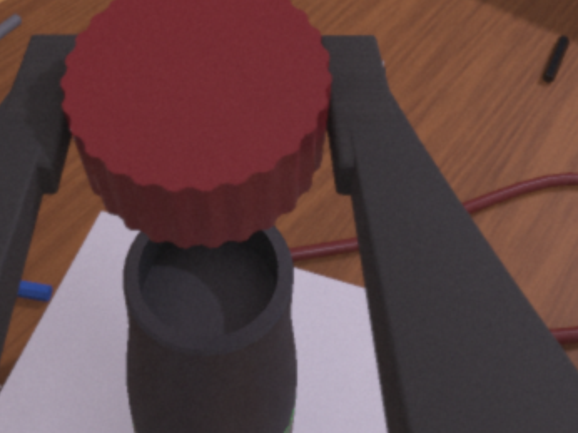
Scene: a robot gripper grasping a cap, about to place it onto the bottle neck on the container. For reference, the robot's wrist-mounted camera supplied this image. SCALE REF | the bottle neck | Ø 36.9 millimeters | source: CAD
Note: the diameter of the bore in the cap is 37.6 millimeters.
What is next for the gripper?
Swing the cap's upper end 2.5° to the right and 8.8° further from the camera, pivoting on its leading end. Move the cap 1.2 mm further from the camera. Then guide it straight on.
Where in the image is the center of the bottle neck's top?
(208, 267)
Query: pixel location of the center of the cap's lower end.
(203, 130)
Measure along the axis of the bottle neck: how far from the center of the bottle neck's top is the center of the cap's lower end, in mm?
44.8 mm
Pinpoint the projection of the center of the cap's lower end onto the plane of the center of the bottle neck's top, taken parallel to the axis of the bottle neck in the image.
(208, 272)
